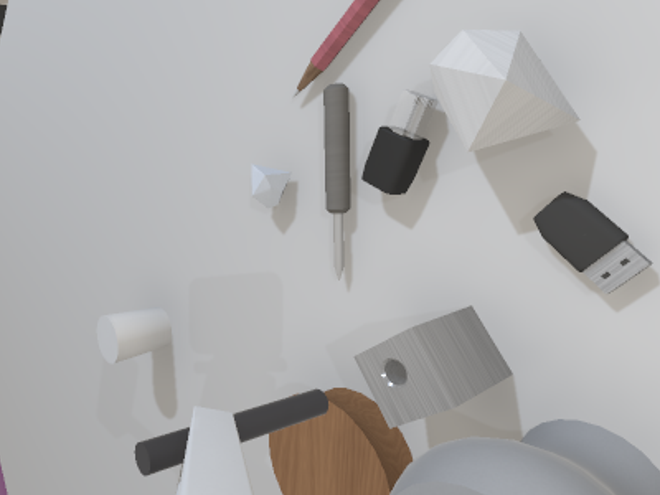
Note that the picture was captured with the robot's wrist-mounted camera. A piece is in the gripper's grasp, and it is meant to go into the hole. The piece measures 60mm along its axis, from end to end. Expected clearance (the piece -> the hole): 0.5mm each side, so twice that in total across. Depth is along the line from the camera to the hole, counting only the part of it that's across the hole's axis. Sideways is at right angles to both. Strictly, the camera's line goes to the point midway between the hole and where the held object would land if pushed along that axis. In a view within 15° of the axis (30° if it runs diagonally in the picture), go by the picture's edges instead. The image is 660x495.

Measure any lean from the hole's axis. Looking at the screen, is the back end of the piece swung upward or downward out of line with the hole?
upward

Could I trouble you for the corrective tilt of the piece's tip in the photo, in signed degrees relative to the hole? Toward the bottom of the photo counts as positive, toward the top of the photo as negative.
-4°

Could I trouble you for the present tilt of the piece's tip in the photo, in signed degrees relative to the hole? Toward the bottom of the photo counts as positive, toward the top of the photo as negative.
+4°

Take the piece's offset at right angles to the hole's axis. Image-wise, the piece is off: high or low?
High

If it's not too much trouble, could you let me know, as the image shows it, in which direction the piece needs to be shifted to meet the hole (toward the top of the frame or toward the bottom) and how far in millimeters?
Toward the bottom of the frame, 1.1 mm
